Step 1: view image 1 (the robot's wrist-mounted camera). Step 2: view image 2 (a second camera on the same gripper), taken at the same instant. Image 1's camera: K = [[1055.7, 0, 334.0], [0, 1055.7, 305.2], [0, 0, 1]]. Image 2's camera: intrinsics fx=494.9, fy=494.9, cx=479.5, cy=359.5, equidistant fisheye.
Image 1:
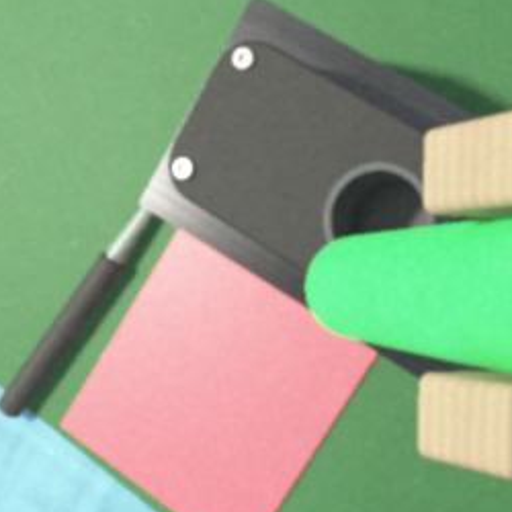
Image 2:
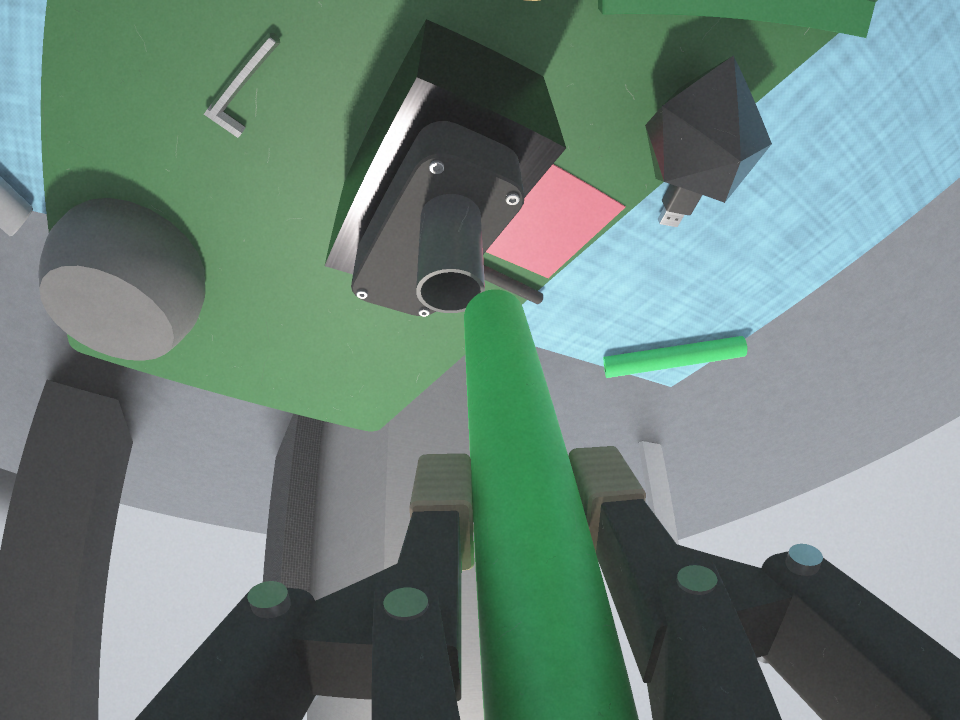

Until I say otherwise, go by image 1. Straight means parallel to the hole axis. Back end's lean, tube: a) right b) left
a
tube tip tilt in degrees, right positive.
-28.8
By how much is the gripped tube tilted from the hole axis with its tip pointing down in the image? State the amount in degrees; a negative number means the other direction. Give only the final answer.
-1.4
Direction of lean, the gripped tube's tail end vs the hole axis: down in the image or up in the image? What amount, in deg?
down, 1.4 degrees
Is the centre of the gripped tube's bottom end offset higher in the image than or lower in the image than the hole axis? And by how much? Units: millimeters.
lower, 12 mm
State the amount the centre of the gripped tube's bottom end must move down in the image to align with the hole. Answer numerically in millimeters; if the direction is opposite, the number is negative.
-12
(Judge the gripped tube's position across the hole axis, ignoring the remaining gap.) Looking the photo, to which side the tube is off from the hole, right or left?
Left
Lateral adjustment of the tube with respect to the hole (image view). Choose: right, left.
Right
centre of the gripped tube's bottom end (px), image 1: (355, 287)
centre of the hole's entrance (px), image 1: (377, 219)
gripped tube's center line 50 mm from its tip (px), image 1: (466, 292)
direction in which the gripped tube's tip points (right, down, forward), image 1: [-0.25, -0.03, 0.97]
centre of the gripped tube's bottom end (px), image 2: (494, 317)
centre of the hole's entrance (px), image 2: (450, 292)
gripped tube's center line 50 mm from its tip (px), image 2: (513, 426)
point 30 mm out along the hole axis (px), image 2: (451, 384)
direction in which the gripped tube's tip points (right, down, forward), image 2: [-0.05, -0.49, 0.87]
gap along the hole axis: 8 mm
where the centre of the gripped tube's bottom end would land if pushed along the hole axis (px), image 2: (492, 294)
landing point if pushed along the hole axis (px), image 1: (366, 288)
